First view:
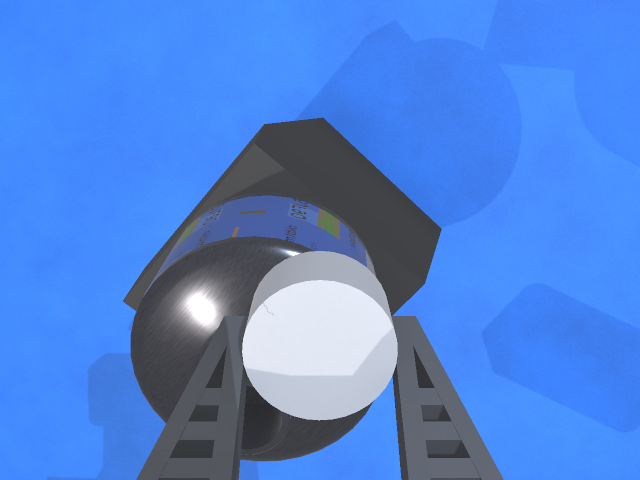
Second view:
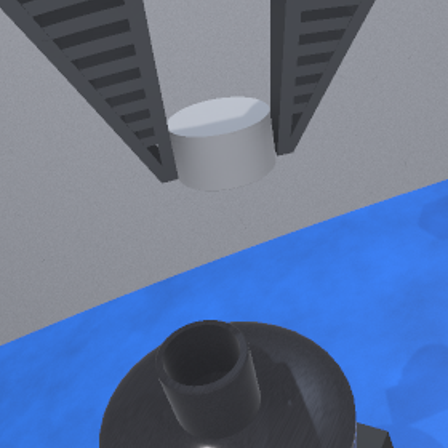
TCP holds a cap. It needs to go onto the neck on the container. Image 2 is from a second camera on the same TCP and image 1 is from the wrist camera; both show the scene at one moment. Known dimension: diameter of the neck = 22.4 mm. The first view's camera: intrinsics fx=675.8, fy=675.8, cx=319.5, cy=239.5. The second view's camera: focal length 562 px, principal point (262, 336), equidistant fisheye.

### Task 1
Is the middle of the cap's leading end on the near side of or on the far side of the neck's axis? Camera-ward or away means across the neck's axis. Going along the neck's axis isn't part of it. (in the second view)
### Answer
Far side

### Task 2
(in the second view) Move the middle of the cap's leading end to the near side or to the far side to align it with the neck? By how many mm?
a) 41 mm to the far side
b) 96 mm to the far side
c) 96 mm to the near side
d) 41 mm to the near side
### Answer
d

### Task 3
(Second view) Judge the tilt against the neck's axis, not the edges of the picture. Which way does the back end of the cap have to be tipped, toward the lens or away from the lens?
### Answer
Toward the lens

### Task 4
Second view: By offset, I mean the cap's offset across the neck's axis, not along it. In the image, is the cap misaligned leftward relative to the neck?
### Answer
No

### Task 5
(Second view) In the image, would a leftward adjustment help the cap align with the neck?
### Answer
Yes

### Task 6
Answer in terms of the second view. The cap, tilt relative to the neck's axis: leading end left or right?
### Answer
Left

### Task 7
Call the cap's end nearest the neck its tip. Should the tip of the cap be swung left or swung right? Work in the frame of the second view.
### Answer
It should be swung right.
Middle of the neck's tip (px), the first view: (243, 418)
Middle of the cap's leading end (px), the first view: (319, 315)
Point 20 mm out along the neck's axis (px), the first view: (231, 475)
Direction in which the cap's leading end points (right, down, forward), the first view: [0.00, -0.31, 0.95]
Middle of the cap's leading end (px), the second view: (226, 167)
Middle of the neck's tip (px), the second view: (201, 354)
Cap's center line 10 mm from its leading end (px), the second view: (220, 132)
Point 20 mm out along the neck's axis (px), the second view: (180, 291)
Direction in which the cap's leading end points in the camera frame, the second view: [0.12, 0.72, 0.69]
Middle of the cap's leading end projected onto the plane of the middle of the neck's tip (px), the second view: (240, 233)
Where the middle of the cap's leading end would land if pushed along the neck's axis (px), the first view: (323, 267)

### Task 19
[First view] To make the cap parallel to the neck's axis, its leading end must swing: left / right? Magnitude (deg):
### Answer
1.2 degrees right
